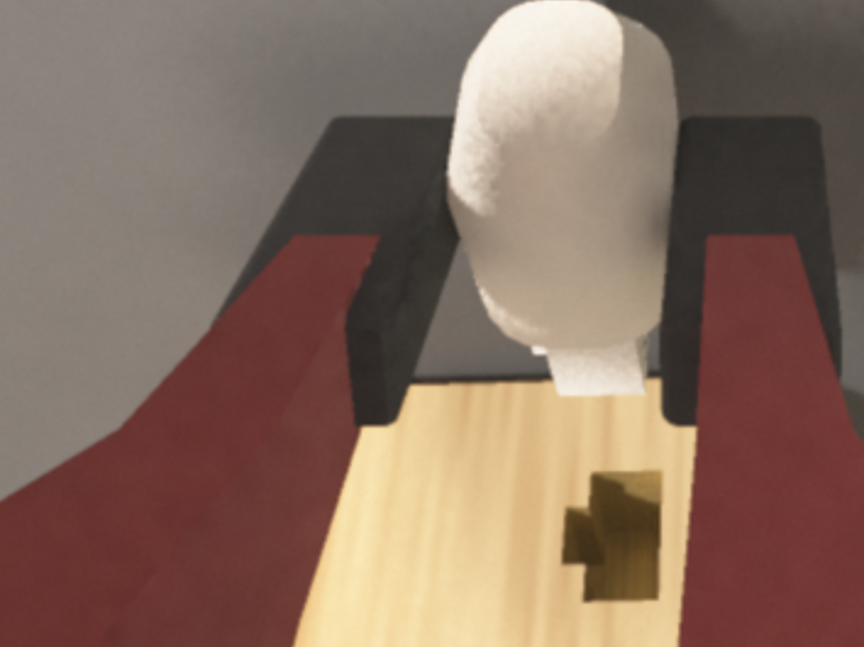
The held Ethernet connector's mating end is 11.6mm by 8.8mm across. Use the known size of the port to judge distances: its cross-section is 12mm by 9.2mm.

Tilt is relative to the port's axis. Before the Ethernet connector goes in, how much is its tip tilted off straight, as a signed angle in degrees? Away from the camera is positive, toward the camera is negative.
+3°

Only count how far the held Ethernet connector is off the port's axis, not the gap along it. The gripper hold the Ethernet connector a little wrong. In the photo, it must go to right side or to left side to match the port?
Left side

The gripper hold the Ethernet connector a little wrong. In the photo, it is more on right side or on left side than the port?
Right side

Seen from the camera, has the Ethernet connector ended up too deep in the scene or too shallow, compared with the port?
Too deep
